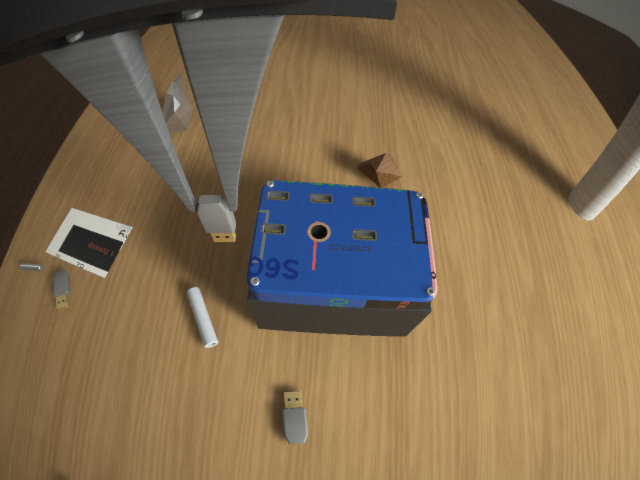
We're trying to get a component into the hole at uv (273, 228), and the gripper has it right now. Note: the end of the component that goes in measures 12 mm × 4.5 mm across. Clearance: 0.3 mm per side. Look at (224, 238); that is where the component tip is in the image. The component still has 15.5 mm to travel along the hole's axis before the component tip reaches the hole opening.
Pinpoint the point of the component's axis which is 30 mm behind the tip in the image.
(212, 207)
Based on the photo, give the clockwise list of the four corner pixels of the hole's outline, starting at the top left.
(263, 224), (284, 225), (283, 233), (262, 231)
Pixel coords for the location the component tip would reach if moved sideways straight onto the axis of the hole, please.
(271, 214)
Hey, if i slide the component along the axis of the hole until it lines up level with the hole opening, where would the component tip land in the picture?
(229, 252)
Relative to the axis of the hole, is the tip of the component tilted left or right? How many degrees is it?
right, 1°
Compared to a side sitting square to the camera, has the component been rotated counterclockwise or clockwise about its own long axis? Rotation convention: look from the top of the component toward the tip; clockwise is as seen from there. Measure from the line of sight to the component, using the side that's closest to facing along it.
clockwise
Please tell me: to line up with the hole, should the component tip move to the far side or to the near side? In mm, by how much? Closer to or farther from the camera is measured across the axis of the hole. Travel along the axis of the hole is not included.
far side, 8.6 mm
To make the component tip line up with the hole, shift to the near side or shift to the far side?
far side
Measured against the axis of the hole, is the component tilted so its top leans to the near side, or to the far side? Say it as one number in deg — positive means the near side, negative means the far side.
1
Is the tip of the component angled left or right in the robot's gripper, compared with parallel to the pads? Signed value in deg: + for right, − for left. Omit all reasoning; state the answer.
0
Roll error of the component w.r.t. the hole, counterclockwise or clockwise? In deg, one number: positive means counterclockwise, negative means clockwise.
4
